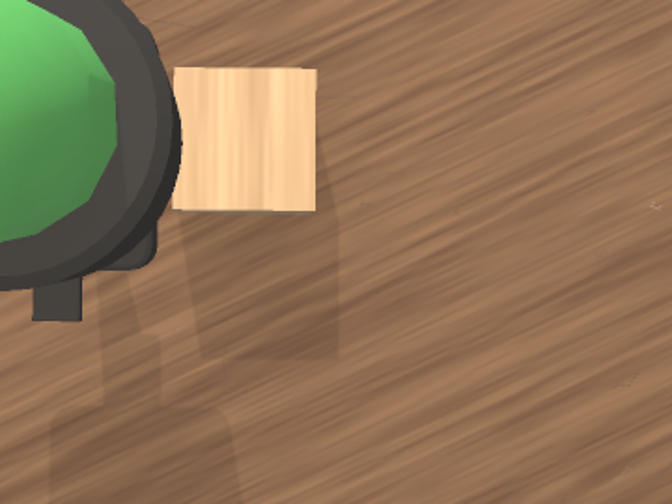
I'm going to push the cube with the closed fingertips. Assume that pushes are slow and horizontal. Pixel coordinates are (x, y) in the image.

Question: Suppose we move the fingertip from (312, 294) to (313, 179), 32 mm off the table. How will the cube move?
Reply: It slides, and turns counterclockwise by about 20° (seen from above).
